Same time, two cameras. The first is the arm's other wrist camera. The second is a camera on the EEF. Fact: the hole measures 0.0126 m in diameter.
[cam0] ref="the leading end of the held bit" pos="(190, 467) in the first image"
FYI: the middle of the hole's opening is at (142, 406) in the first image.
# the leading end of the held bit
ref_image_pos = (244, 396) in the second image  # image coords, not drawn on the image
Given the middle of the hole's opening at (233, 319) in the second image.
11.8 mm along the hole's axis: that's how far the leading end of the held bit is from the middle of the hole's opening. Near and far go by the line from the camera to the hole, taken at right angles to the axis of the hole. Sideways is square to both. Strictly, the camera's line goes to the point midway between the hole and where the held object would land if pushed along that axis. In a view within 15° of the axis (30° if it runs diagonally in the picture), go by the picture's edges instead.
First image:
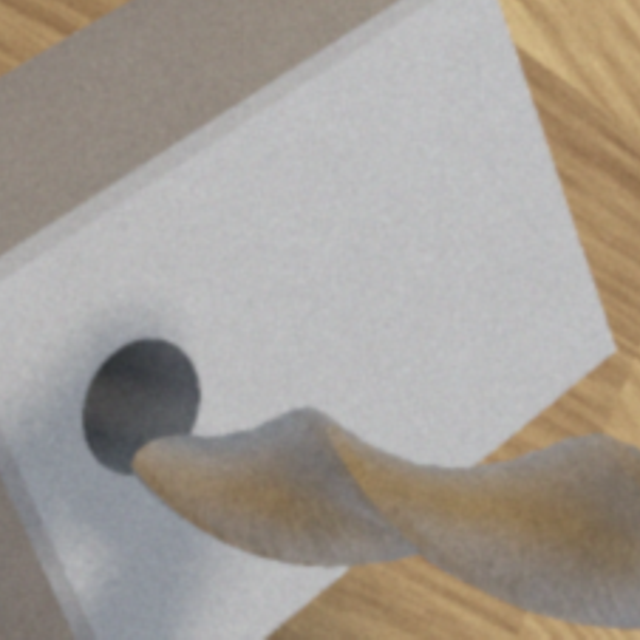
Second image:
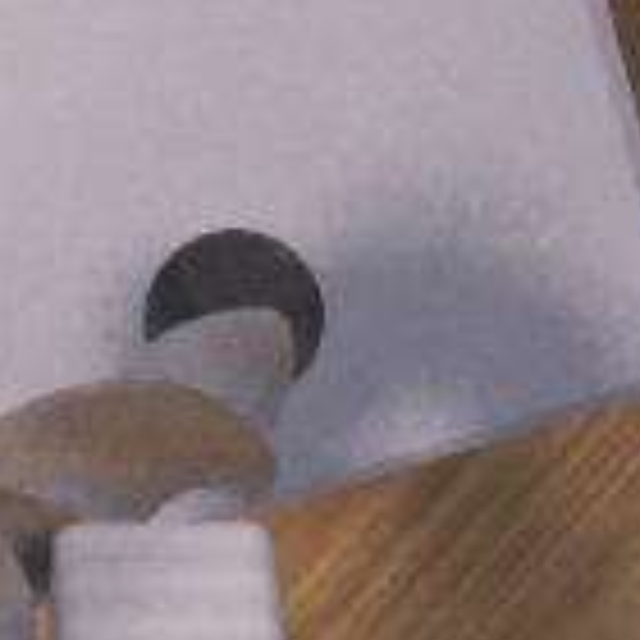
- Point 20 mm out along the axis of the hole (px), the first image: (270, 473)
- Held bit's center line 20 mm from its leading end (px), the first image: (344, 490)
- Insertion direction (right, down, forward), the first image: [-0.53, -0.07, 0.85]
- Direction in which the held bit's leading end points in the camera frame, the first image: [-0.57, 0.14, 0.81]
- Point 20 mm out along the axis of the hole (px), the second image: (218, 386)
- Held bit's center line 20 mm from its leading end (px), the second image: (164, 448)
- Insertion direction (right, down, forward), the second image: [0.17, -0.36, 0.92]
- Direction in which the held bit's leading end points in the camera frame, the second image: [0.35, -0.28, 0.89]
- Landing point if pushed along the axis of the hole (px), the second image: (251, 356)
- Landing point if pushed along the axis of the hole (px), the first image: (119, 428)

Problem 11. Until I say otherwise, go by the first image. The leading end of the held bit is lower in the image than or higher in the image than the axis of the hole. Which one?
Lower

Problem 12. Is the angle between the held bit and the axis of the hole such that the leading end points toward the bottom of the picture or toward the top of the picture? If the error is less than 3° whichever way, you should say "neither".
Down

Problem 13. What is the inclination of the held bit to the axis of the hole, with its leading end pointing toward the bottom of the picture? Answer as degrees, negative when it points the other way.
11

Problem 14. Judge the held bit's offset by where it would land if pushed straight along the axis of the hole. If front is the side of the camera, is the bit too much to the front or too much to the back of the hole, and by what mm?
Too much to the front, 1.2 mm.

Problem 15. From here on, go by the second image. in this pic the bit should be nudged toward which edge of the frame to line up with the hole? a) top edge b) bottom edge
a

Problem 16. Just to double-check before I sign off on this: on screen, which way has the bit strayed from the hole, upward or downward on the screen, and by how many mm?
Downward, 2.5 mm
